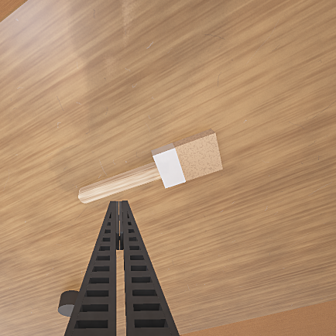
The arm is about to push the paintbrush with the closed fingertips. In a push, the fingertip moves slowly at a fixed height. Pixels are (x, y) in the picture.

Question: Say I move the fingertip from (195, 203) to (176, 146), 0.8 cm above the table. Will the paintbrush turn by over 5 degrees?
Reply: Yes.
